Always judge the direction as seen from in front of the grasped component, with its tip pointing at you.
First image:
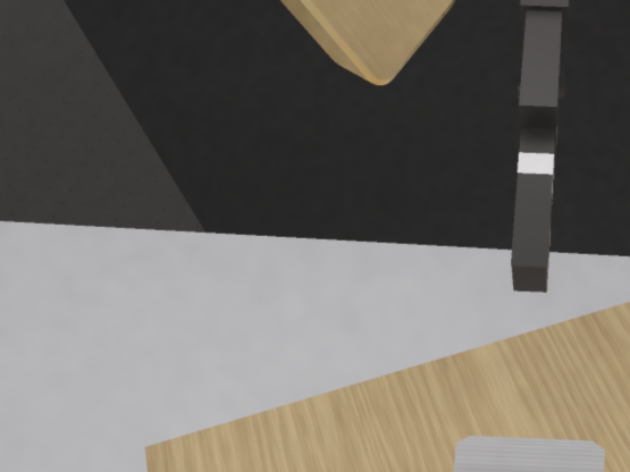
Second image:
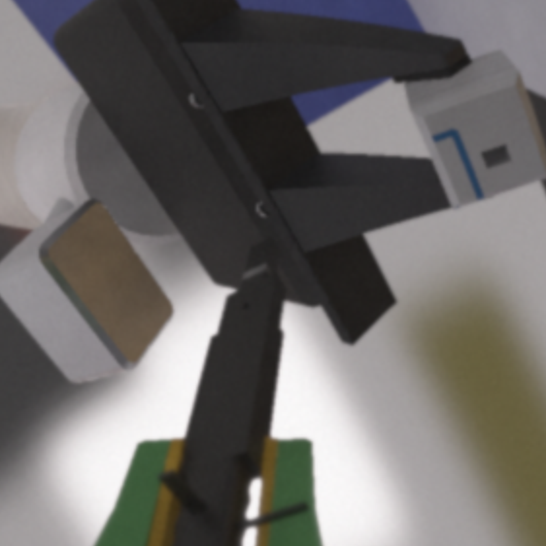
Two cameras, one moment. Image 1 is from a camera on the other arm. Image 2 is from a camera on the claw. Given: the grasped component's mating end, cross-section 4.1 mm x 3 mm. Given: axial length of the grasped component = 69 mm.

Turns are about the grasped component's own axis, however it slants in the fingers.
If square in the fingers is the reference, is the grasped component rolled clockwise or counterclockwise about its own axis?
Clockwise
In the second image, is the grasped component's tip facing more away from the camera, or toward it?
Away
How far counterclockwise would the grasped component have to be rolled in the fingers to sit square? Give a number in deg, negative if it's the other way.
26
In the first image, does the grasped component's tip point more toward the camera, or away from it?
Toward
